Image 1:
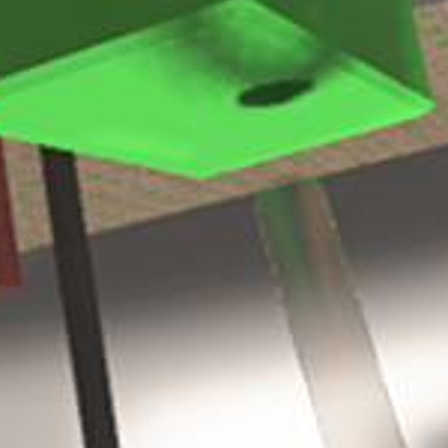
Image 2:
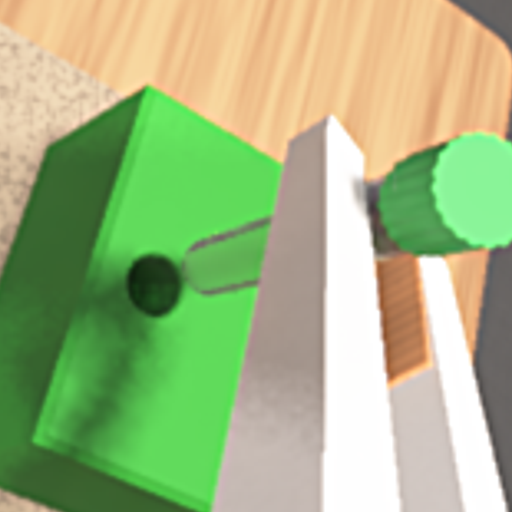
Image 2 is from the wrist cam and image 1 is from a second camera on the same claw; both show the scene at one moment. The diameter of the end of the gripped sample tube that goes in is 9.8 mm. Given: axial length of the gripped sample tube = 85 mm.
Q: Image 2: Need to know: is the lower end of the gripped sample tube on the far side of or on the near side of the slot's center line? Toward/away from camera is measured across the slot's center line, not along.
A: Far side

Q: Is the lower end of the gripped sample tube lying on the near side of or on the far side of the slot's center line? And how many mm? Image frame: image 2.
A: Far side, 2.1 mm

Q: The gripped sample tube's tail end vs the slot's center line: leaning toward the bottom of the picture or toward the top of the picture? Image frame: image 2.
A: Down

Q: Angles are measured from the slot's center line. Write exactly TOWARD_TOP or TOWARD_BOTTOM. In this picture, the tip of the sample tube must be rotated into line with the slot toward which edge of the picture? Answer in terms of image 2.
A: TOWARD_BOTTOM

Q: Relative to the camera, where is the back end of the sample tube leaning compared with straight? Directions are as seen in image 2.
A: Toward the camera
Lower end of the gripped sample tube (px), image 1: (286, 189)
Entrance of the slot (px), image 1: (276, 94)
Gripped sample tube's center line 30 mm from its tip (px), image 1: (347, 390)
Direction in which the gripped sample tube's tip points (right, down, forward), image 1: [-0.29, -0.85, 0.43]
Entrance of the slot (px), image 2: (155, 285)
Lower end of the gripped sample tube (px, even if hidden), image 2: (207, 267)
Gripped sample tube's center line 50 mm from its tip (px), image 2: (338, 230)
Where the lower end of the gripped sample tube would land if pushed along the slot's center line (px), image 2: (165, 283)
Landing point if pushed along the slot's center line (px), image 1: (268, 99)

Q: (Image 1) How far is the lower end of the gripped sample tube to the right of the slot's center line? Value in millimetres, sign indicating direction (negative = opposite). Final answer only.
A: -1.2

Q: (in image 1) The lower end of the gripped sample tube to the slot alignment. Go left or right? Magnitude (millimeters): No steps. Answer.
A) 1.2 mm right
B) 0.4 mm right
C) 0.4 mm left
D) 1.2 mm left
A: A
